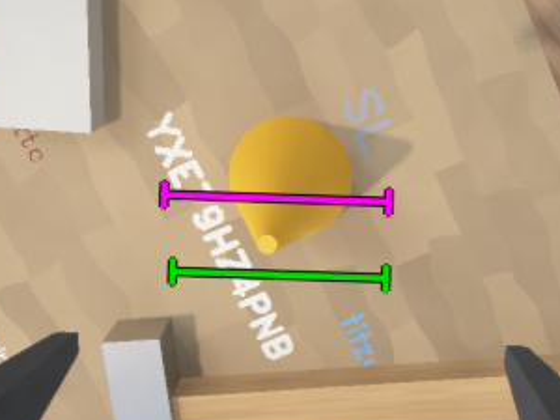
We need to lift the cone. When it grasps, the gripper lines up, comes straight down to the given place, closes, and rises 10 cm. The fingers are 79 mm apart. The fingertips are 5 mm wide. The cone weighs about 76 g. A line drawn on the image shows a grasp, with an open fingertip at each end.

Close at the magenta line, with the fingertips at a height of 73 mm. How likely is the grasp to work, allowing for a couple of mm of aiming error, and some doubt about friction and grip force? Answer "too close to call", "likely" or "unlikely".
unlikely
